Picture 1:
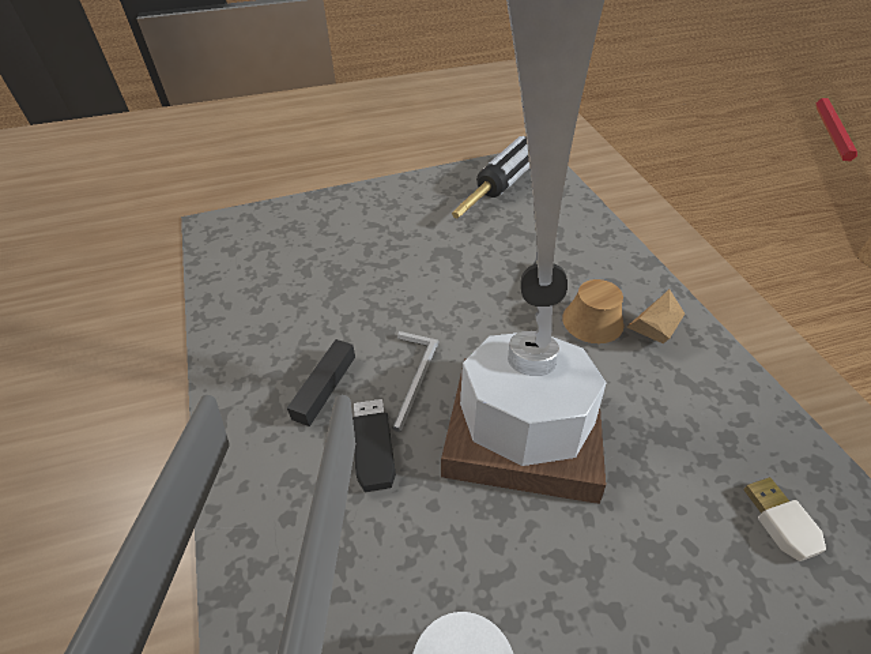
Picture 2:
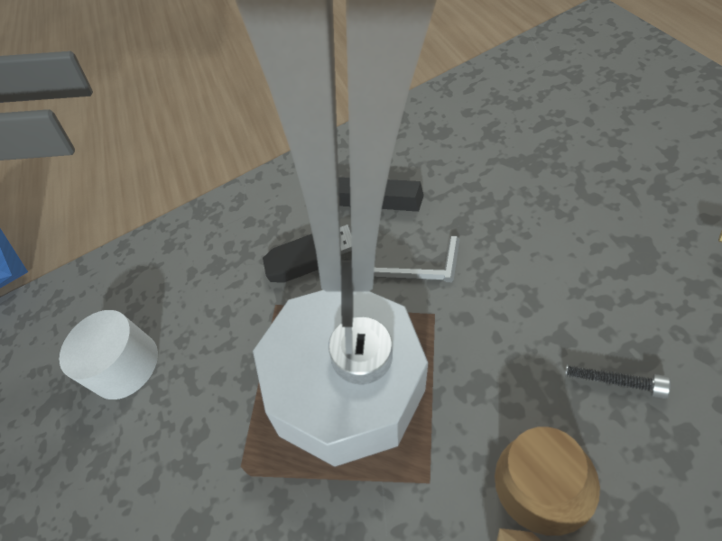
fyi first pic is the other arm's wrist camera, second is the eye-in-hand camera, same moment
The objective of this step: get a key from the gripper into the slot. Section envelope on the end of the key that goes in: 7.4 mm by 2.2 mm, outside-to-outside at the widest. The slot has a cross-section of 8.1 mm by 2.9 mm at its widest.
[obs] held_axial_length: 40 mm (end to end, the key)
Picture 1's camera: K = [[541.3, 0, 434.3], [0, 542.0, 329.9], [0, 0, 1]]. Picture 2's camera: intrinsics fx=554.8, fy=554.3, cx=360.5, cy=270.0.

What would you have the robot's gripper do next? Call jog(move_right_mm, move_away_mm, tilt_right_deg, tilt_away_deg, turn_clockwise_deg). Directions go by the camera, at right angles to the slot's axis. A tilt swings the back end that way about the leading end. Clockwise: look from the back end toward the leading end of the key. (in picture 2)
jog(4.0, 2.4, -4, -6, 6)
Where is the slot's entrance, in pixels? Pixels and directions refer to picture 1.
[534, 344]
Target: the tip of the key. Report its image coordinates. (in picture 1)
[542, 346]
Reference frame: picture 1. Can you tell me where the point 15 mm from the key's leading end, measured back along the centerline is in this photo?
[542, 317]
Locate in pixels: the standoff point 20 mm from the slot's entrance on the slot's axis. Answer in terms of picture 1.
[540, 307]
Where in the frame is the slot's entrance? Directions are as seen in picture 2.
[360, 344]
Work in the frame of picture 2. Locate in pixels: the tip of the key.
[349, 349]
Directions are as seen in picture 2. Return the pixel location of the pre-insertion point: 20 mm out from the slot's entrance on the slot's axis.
[356, 315]
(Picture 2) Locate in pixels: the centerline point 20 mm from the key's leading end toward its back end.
[348, 314]
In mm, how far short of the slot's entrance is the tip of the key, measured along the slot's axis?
2 mm
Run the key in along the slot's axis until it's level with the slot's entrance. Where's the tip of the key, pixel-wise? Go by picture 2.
[349, 352]
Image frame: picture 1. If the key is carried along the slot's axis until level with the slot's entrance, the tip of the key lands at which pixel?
[541, 350]
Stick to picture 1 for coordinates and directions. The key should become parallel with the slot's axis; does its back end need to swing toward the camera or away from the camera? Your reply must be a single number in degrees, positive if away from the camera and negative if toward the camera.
-2
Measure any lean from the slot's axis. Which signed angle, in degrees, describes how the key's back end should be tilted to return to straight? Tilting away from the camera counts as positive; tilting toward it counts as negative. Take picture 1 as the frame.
-2°
